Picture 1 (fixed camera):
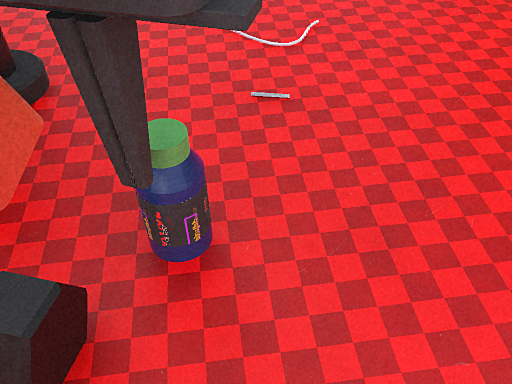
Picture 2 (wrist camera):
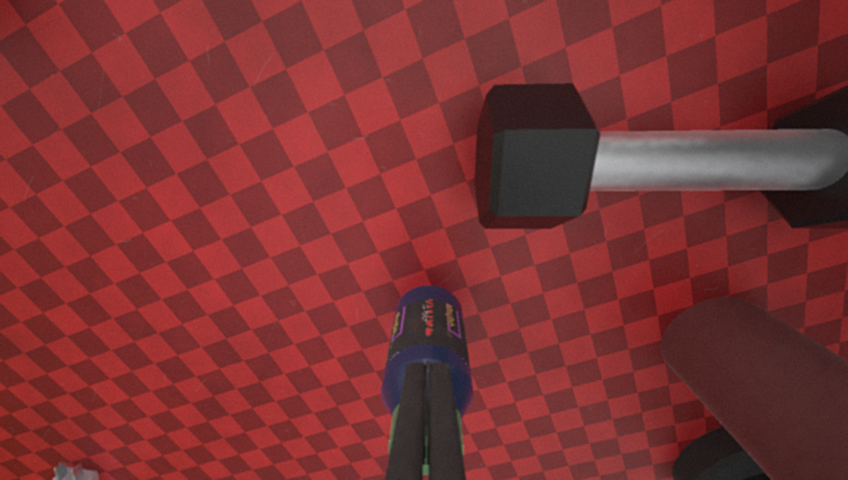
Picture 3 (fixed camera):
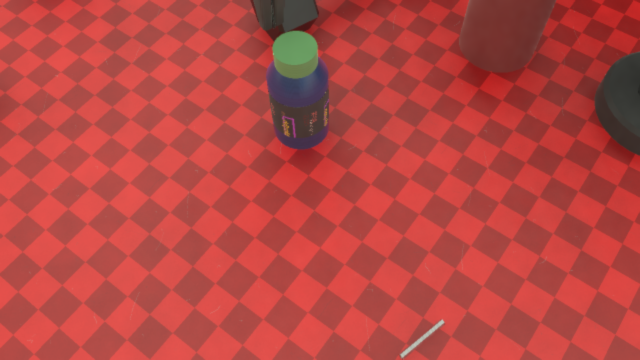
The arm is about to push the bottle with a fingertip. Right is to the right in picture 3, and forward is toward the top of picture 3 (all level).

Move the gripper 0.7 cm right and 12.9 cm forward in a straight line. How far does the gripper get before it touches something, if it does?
All the way
